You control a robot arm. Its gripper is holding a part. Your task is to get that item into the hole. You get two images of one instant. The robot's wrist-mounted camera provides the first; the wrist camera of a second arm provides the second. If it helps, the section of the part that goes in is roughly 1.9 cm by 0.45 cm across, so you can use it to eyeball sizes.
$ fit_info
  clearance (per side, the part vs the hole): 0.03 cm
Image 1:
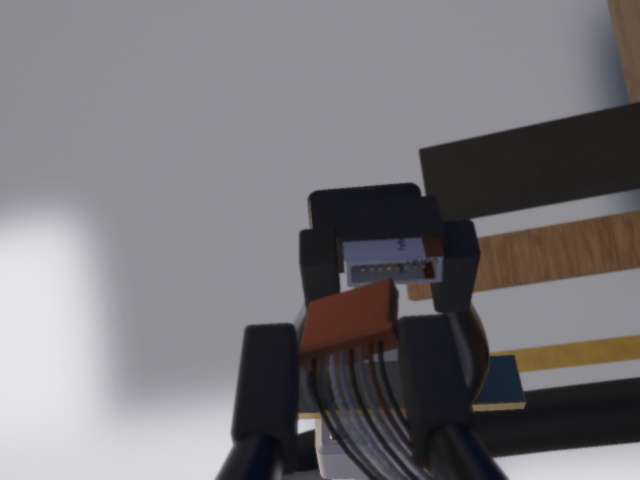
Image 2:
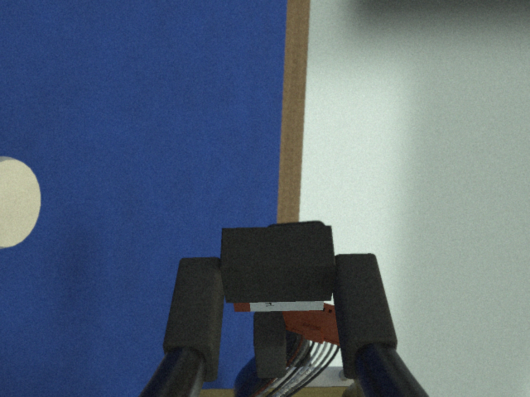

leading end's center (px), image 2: x=312, y=306
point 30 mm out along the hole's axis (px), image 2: x=279, y=346
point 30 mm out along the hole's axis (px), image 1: x=409, y=368
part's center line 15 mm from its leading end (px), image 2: x=317, y=329
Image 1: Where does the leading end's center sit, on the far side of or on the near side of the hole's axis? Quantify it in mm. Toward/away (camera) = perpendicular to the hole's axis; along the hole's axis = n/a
near side, 5 mm
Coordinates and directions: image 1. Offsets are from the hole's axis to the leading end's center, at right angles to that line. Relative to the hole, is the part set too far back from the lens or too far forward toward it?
Too far forward toward the lens, 5 mm.
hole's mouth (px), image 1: x=393, y=272
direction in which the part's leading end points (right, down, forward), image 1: [0.12, -0.58, 0.81]
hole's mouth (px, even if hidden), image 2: x=278, y=297
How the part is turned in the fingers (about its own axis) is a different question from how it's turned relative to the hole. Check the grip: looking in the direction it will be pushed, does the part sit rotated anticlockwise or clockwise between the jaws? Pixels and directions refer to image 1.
It sits rotated anticlockwise between the jaws.
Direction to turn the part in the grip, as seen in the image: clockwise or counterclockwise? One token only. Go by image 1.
clockwise
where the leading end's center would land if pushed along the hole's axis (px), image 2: x=314, y=283
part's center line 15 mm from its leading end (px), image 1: x=347, y=347
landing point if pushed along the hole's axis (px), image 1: x=351, y=260
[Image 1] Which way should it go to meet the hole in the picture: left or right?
Right
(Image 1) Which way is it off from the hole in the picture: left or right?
Left
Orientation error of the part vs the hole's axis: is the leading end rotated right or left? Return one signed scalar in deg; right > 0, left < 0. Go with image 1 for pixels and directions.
7
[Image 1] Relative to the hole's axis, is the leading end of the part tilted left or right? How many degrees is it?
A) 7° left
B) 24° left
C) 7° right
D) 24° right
C
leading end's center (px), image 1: x=353, y=296
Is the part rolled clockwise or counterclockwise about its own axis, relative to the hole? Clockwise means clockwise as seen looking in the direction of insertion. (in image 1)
counterclockwise
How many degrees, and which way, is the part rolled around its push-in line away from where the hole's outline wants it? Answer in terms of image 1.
23° counterclockwise.
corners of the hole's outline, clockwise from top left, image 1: x=350, y=265, x=437, y=260, x=436, y=278, x=351, y=283
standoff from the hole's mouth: 13 mm
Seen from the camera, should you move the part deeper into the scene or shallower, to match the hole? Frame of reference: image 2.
Shallower
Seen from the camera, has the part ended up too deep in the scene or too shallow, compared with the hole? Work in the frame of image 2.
Too deep
